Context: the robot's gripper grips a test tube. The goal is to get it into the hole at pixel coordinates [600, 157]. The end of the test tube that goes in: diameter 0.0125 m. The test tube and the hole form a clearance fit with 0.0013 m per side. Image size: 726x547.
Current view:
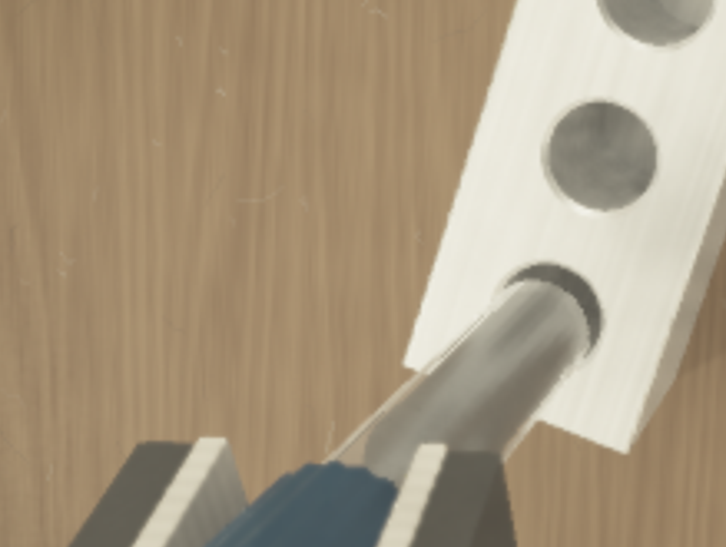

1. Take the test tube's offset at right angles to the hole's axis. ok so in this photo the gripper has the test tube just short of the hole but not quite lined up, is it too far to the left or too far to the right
too far to the left
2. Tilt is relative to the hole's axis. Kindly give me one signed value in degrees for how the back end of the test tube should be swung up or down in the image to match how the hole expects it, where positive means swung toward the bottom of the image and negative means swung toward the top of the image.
-3°
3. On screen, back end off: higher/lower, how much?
Lower, 3°
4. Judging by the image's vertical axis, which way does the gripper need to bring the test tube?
Up
